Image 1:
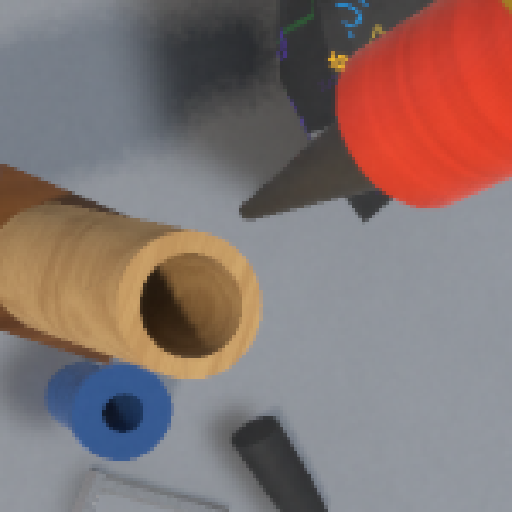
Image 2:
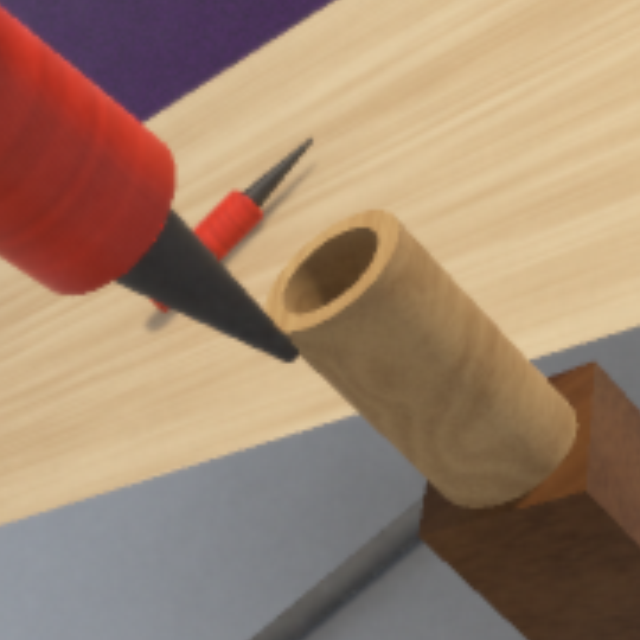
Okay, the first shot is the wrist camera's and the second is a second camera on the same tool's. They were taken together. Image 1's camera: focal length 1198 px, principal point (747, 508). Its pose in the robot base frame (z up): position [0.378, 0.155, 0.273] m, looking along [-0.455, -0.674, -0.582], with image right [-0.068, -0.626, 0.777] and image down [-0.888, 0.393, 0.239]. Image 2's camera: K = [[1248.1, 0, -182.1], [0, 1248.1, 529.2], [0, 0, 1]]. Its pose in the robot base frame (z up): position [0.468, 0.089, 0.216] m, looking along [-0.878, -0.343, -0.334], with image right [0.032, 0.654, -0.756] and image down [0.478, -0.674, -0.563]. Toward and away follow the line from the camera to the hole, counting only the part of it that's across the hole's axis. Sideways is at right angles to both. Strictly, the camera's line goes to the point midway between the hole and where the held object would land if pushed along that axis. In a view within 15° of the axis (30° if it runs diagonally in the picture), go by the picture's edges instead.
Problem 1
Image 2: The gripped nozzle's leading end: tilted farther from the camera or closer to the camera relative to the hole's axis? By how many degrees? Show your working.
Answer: If it were straight, the gripped nozzle would be seen about 60° from end-on
It's seen about 41° from end-on
Its tail end leans 60 - 41 = 19° closer to the camera, so its leading end points farther from the camera
So: Farther, 19°
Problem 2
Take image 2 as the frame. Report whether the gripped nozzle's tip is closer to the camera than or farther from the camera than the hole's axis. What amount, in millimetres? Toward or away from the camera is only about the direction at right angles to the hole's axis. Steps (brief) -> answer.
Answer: Image 2: leading end at (290, 355), hole at (328, 270)
Image 1: leading end at (247, 212), hole at (192, 306)
Let g be the gap along the axis, d the offset away from image 2's camera, and s the offset downward in image 2
s ≈ 8.2 mm
In image 2 it looks -3.8 mm out along the axis: 0.88 g + 0.48 d - 0.02 s = -3.8
In image 1 it looks -11.4 mm across the axis (down is positive): 0.87 d - 0.49 s = -11.4
Solving: g = 0.5 mm, d = -8.5 mm
So: Closer, 8.5 mm
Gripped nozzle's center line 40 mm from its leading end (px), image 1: (474, 93)
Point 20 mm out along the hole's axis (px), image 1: (297, 335)
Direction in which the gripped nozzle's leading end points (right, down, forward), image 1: [-0.76, 0.10, 0.64]
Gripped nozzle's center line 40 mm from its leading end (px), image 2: (28, 160)
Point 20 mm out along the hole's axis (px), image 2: (203, 142)
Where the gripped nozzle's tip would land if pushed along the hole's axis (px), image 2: (293, 357)
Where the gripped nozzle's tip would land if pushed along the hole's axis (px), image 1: (245, 211)
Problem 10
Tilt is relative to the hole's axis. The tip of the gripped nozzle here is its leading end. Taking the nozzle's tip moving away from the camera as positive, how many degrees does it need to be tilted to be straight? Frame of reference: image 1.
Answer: -4°
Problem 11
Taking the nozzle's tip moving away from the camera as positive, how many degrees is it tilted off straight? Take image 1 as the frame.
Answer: 4°
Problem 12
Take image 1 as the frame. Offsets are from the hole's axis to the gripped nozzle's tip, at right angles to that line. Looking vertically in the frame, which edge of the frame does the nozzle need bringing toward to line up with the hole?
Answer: The bottom edge
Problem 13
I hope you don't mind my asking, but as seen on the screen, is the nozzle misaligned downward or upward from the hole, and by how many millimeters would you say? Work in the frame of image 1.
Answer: Upward, 11.1 mm
